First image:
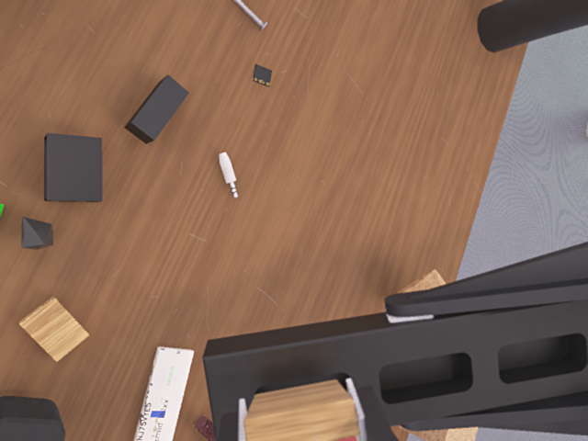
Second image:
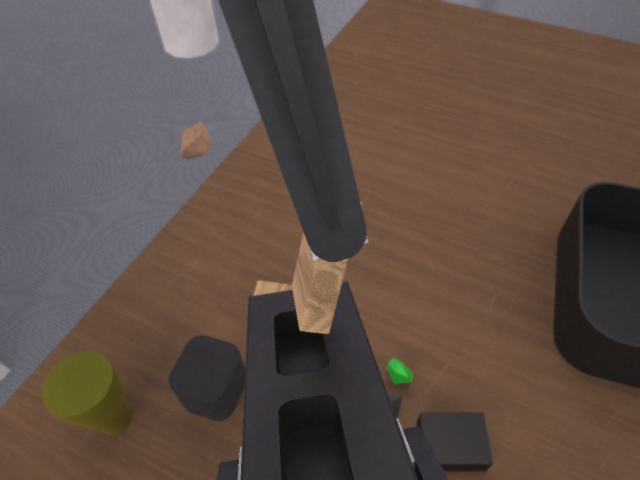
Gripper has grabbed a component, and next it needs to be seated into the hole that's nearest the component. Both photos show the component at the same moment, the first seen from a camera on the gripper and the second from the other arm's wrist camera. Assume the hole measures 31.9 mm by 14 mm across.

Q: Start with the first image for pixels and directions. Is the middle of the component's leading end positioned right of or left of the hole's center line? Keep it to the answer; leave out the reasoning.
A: Left
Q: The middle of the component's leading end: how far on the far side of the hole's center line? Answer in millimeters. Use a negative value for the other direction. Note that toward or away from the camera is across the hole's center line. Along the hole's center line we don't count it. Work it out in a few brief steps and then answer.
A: The first image: leading end at (298, 400), hole at (305, 399)
The second image: leading end at (309, 308), hole at (299, 338)
Let g be the gap along the axis, d the offset away from the first image's camera, and s the offset to the right in the first image
s ≈ -2.2 mm
In the first image it looks 0.0 mm out along the axis: 0.47 g + 0.88 d + 0.01 s = 0.0
In the second image it looks 7.8 mm out along the axis: 0.83 g - 0.01 d - 0.56 s = 7.8
Solving: g = 7.9 mm, d = -4.2 mm
=> -4.2
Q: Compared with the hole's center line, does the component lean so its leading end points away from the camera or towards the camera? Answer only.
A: Away
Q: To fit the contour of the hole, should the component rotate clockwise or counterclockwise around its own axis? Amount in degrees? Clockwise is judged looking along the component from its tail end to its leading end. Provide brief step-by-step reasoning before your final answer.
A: Across its leading end, its midline runs from (256, 408) to (339, 392)
Matched to the hole, that would run from (256, 407) to (339, 393)
So it's rolled about 1° counterclockwise
=> 1 degree clockwise
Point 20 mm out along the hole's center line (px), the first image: (311, 434)
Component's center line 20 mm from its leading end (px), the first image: (299, 413)
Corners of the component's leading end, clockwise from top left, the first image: (254, 394), (337, 379), (342, 406), (258, 422)
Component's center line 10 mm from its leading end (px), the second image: (316, 277)
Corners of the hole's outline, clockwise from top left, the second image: (273, 313), (317, 306), (330, 368), (276, 378)
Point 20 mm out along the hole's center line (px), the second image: (289, 276)
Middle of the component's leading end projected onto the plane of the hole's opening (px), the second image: (312, 331)
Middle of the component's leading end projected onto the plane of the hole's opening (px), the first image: (296, 388)
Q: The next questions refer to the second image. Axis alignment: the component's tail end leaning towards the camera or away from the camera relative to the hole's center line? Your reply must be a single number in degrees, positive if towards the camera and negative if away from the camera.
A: -1
